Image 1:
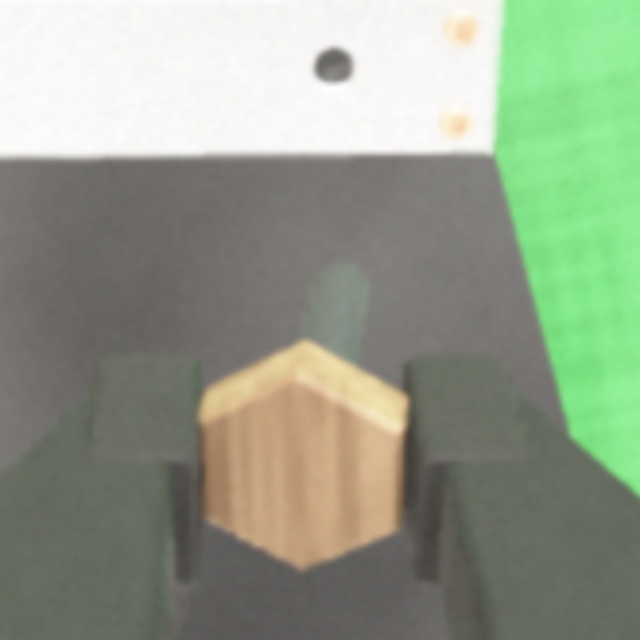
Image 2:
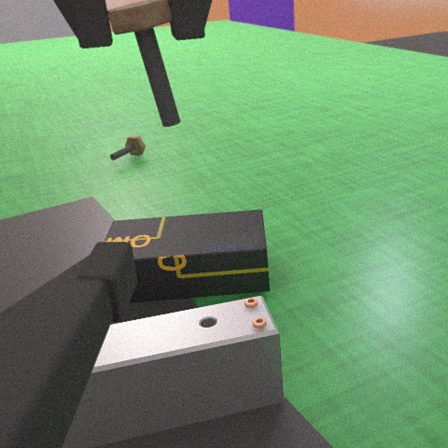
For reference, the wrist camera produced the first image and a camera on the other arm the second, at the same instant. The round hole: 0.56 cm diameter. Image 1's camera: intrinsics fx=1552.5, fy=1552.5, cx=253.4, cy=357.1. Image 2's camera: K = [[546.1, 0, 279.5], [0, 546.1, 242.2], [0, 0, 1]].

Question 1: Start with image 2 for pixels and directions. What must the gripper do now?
Swing the grasped round peg's rear end 8° right, pivoting on its tip. Shift the grasped round peg 2.6 mm right and 1.7 mm towards the camera. Then push it straight in.
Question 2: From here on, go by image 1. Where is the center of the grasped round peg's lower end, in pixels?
(340, 288)
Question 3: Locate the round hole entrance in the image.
(333, 68)
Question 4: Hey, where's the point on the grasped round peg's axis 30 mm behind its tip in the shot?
(303, 461)
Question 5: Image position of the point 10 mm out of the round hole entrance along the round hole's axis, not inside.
(337, 93)
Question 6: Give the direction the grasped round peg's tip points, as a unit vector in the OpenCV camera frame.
[0.14, -0.48, 0.87]
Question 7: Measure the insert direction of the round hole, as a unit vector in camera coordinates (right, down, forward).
[0.00, -0.49, 0.87]
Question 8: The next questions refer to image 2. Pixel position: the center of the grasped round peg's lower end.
(171, 123)
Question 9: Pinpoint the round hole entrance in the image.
(208, 321)
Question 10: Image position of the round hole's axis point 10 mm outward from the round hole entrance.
(204, 297)
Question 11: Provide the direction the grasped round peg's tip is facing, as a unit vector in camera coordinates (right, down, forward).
[0.19, 0.85, 0.49]
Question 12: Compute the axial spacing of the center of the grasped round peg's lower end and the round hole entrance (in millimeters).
69.2 mm
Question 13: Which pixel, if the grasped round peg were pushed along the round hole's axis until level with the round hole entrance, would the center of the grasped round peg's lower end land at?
(200, 320)
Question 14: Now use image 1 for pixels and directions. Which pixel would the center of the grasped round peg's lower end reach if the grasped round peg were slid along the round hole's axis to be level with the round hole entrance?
(315, 54)
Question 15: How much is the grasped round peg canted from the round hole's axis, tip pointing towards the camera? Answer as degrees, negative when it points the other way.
-1
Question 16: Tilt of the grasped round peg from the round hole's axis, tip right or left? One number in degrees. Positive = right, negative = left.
8
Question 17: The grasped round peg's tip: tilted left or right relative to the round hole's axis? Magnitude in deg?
right, 8°
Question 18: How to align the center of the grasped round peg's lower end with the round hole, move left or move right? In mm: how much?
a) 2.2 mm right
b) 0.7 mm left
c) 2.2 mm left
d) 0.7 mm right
a
